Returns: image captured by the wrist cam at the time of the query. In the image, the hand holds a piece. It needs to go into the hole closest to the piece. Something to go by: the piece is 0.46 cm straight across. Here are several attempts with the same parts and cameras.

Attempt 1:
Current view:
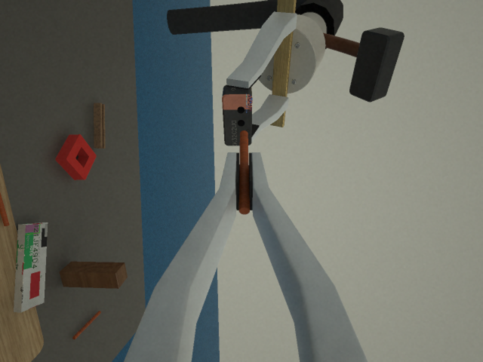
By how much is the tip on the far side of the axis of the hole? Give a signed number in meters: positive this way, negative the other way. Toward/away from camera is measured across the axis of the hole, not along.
-0.0003
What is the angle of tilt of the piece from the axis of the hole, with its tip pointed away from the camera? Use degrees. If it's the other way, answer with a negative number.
0
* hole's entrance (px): (240, 110)

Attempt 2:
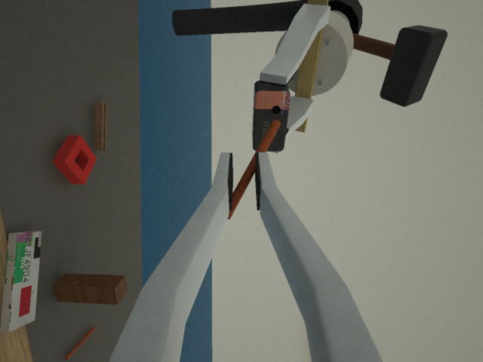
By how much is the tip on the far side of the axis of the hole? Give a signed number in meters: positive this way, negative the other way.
+0.0030
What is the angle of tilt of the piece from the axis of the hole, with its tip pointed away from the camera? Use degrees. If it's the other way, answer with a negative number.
-14
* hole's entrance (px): (276, 109)

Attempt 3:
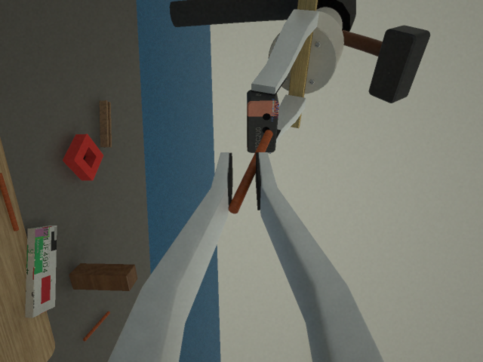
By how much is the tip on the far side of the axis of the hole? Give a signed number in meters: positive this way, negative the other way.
-0.0011
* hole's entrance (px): (266, 116)

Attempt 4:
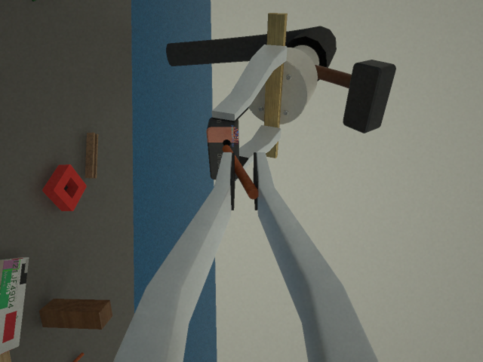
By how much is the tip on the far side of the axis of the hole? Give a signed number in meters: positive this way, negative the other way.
-0.0016
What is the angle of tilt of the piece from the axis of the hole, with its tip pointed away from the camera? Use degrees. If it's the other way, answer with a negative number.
+13
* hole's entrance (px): (226, 143)

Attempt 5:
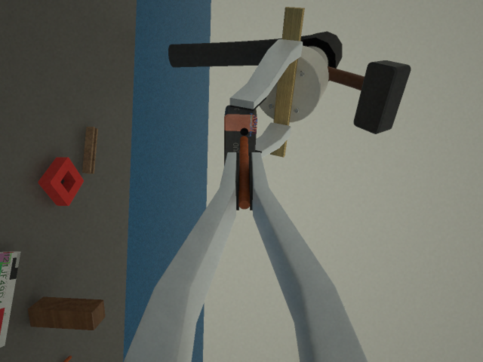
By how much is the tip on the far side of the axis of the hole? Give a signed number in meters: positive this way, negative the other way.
+0.0023
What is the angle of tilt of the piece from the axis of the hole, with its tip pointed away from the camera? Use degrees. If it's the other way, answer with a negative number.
0
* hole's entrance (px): (244, 131)

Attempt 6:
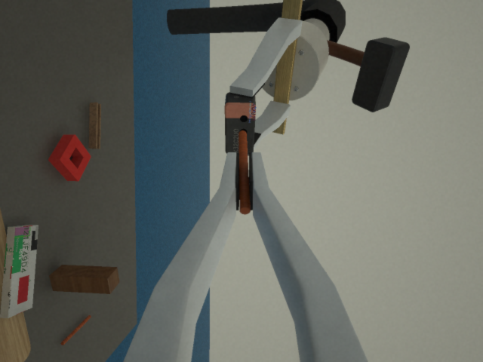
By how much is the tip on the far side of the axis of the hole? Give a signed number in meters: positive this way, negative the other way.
-0.0014
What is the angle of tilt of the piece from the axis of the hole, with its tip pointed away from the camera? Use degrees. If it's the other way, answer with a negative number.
0
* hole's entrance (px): (243, 118)

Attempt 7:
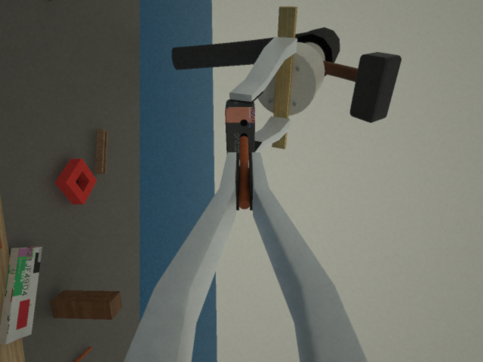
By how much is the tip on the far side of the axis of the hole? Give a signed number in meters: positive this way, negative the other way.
0.0000
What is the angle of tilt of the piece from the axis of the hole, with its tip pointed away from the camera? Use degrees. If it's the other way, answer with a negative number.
0
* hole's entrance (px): (243, 122)

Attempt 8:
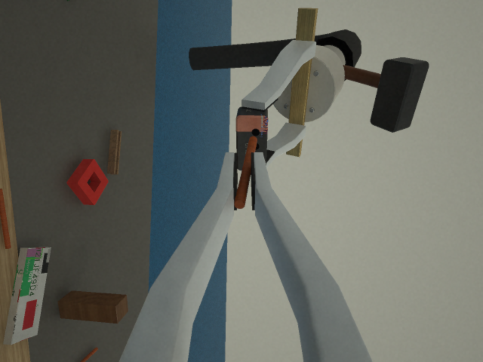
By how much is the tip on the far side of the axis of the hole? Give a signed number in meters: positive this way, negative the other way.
+0.0001
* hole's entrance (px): (255, 132)
